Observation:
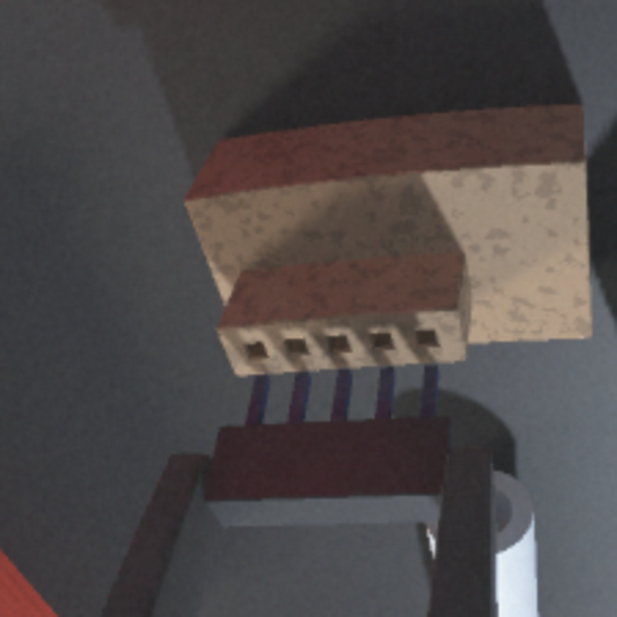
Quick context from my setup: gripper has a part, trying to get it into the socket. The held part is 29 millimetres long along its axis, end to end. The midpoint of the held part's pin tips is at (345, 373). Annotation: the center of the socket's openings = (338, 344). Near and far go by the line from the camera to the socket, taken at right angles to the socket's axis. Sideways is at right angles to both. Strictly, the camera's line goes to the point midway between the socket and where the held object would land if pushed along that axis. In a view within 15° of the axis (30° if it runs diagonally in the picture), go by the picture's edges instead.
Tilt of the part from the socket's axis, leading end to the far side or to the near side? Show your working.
If it were straight, the part would be seen about 46° from end-on
It's seen about 52° from end-on
Its rear end leans 52 - 46 = 6° to the far side, so its leading end points to the near side
Answer: Near side
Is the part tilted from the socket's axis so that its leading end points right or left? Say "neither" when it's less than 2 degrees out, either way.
Left
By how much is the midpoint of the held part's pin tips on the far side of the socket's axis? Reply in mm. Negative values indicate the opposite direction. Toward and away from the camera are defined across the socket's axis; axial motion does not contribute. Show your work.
Leading end at (345, 373), socket at (338, 344)
Gap along the axis ≈ 0.8 mm
Pushed straight in, it lands at (346, 370)
Its miss has a component of 23.7 px to the far side
Scale that way ≈ 3.92 px/mm
Offset = 23.7 / 3.92 = 6.0 mm
Answer: +6.0
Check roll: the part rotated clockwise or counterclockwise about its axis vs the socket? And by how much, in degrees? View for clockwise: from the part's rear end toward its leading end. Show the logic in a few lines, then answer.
Across its leading end, its midline runs from (257, 378) to (438, 368)
Matched to the socket, that would run from (258, 381) to (437, 366)
So it's rolled about 3° clockwise
Answer: Clockwise, 3 degrees
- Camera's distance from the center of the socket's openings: 15.8 cm
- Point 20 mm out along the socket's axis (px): (317, 427)
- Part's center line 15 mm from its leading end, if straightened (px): (331, 435)
